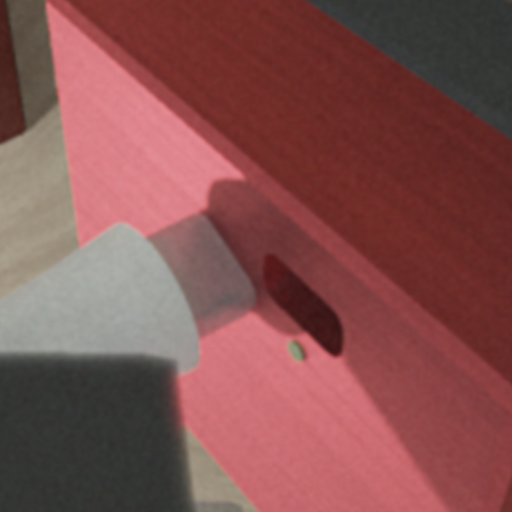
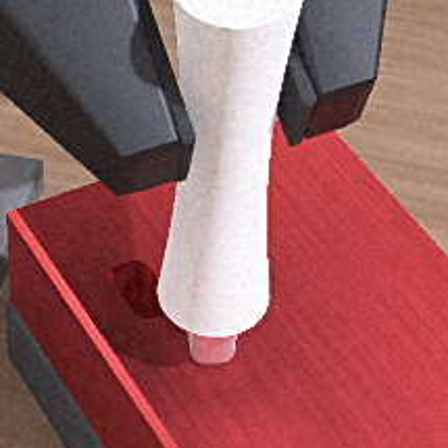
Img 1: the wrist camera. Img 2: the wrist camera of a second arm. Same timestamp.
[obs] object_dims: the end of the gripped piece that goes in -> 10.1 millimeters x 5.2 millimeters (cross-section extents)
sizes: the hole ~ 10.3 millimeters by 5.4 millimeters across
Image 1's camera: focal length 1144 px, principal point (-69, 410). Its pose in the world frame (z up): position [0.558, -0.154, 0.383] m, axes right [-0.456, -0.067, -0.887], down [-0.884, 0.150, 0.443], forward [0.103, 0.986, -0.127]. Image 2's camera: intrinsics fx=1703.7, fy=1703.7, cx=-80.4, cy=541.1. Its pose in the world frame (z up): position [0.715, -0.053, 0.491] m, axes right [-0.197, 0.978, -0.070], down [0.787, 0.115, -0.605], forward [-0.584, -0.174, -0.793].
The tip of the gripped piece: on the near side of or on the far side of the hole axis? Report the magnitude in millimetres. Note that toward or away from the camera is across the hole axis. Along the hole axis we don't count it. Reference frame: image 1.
9.5 mm to the far side
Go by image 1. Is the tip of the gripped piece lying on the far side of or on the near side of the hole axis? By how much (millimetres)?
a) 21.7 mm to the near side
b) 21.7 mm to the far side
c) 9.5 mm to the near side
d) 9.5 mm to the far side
d
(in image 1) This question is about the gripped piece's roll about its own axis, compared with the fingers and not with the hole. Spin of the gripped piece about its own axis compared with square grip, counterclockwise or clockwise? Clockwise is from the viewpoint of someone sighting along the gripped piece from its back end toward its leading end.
clockwise
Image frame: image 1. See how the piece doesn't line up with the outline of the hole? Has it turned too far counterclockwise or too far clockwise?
clockwise
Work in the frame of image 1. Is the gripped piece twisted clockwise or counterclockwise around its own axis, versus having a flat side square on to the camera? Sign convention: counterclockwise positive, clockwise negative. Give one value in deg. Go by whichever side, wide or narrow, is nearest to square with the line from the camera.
+17
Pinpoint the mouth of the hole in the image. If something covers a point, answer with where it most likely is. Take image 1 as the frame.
(301, 304)
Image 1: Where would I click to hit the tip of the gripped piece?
(222, 262)
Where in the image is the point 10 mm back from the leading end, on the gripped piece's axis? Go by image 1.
(124, 311)
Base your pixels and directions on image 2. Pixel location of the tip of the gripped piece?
(209, 334)
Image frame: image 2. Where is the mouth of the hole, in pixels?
(141, 289)
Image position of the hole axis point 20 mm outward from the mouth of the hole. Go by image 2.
(147, 162)
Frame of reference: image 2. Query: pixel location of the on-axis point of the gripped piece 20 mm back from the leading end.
(220, 207)
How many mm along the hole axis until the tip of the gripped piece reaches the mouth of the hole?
0.2 mm
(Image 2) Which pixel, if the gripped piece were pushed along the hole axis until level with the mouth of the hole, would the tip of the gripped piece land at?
(209, 335)
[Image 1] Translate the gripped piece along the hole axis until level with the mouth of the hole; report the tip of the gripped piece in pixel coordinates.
(224, 262)
